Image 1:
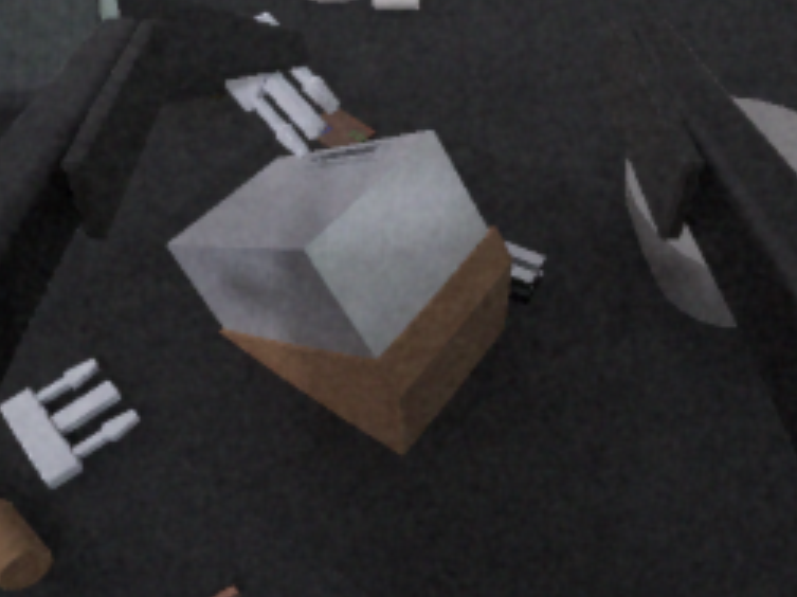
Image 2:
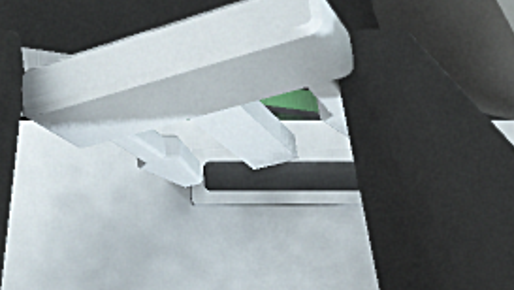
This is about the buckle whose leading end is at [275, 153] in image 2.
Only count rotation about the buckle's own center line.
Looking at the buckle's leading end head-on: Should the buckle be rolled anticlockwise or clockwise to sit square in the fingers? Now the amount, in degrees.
Anticlockwise, 5°
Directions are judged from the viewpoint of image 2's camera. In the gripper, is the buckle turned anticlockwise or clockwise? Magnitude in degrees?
Anticlockwise, 5°
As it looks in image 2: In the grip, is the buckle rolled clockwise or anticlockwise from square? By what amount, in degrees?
Anticlockwise, 5°
